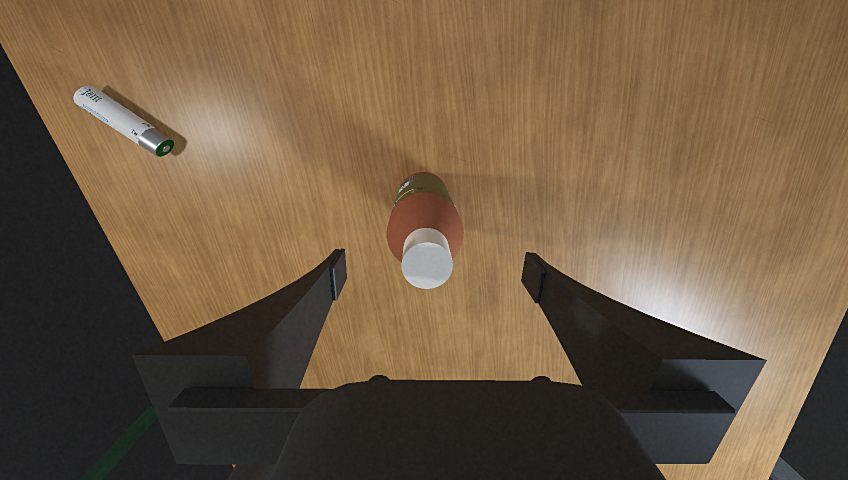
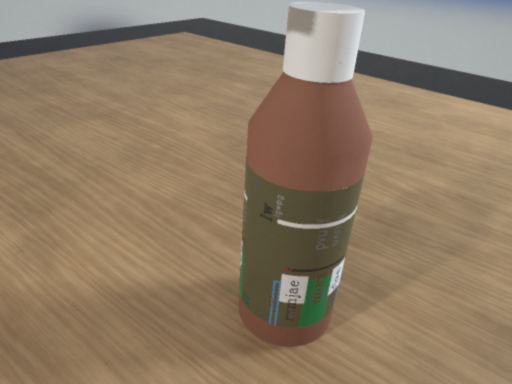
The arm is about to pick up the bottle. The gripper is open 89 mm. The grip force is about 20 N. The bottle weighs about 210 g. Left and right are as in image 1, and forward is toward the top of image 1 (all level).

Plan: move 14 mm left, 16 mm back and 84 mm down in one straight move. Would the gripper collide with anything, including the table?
No
